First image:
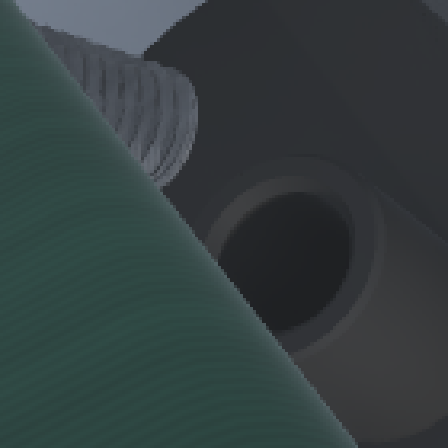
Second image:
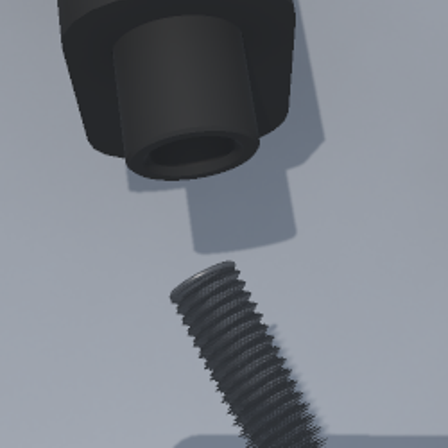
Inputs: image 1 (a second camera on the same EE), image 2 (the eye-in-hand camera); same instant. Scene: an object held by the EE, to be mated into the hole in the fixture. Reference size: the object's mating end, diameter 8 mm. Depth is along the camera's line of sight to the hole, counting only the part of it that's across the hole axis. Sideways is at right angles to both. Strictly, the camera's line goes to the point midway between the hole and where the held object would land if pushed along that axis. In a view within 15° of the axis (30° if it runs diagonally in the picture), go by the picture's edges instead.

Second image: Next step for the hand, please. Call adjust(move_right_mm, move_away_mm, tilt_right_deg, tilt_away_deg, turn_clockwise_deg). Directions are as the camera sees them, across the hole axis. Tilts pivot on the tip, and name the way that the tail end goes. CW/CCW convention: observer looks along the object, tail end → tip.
adjust(1.0, -2.7, -19, -5, 0)
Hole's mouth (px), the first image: [275, 256]
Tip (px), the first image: [159, 132]
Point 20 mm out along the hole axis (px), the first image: [89, 120]
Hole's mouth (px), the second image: [193, 156]
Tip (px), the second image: [201, 278]
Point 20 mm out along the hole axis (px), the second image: [220, 340]
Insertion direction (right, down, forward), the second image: [-0.18, -0.88, 0.44]
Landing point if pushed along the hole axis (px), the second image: [185, 166]
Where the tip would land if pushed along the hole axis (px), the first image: [272, 216]

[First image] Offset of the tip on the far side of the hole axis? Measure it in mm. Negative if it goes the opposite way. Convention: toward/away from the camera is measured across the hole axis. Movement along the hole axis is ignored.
2

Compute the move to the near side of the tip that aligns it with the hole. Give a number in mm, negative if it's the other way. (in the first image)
2
